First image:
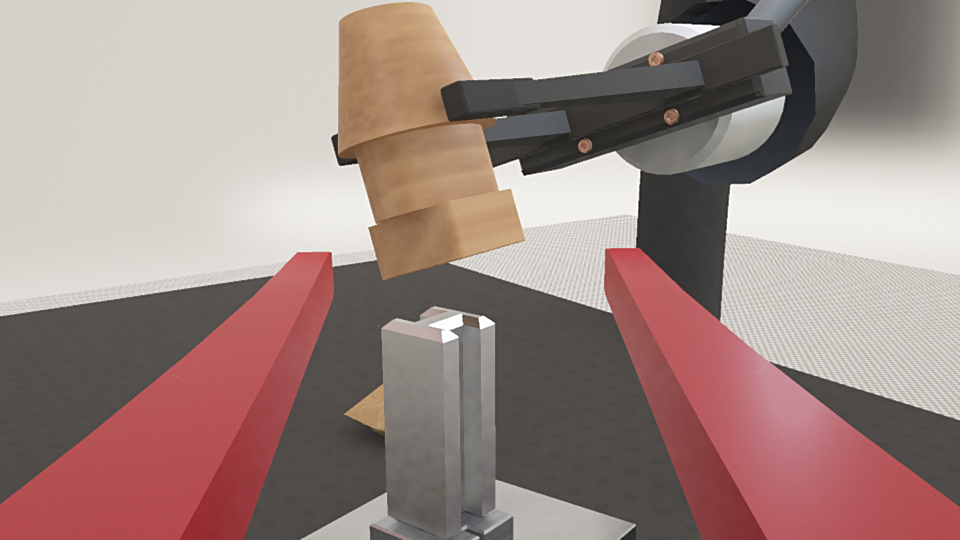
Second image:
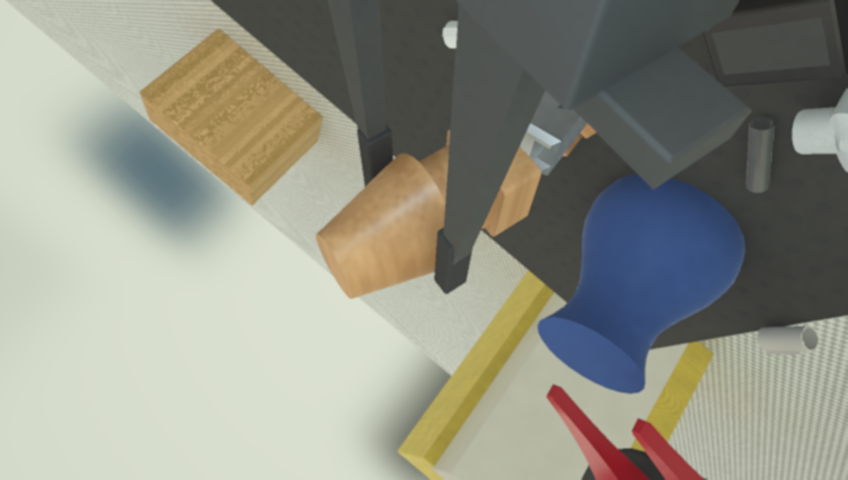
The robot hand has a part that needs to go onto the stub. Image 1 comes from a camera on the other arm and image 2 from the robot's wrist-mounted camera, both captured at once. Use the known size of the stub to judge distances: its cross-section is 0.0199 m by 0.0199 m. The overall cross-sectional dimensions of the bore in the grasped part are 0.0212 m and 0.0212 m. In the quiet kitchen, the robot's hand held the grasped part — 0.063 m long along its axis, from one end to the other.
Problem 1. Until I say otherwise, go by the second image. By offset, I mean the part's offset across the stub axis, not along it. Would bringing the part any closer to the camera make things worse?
Yes

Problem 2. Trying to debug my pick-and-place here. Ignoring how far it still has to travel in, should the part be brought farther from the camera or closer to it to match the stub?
Farther

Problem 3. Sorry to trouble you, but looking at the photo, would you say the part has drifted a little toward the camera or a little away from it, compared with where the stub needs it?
toward

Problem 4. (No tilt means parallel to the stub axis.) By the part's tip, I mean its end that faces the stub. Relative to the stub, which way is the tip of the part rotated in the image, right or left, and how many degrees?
Right, 18 degrees

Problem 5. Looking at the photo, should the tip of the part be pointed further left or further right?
It should be pointed further left.

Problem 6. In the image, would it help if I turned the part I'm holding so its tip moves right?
No
